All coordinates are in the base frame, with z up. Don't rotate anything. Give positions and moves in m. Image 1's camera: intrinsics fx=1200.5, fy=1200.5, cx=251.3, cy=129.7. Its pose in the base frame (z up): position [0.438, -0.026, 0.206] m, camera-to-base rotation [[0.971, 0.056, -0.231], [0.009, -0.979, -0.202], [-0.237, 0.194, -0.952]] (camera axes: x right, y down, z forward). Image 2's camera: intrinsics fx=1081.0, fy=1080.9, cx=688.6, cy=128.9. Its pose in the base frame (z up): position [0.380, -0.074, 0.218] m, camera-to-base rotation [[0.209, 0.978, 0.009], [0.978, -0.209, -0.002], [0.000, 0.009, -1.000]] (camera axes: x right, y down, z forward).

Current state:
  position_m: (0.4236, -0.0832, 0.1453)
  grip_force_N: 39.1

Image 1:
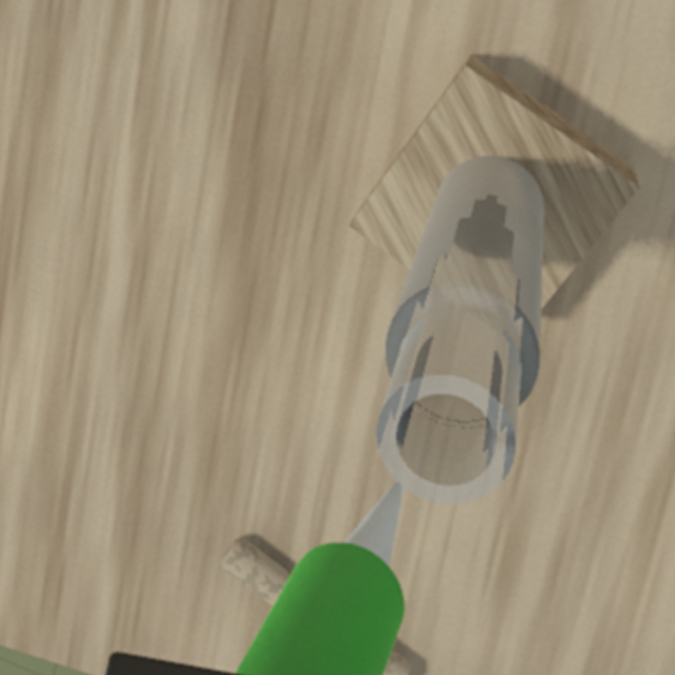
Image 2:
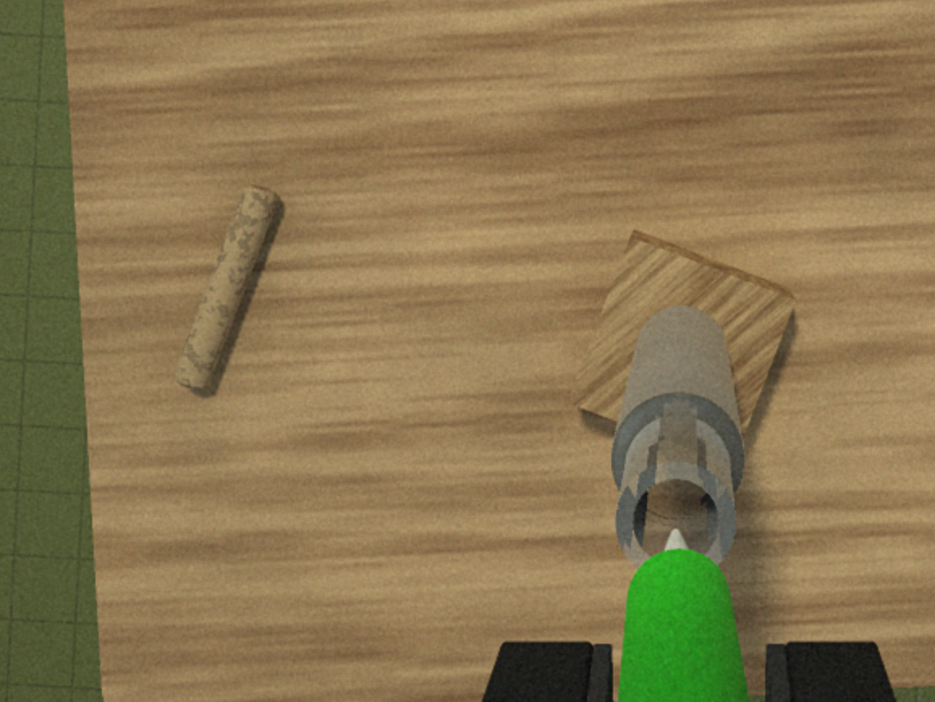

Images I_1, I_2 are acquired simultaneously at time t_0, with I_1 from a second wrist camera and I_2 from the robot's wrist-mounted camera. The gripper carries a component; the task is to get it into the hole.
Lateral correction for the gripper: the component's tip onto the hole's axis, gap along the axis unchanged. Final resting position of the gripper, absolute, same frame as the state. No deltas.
(0.4272, -0.0841, 0.1453)
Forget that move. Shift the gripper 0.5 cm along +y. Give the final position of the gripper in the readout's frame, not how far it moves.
(0.4236, -0.0782, 0.1453)
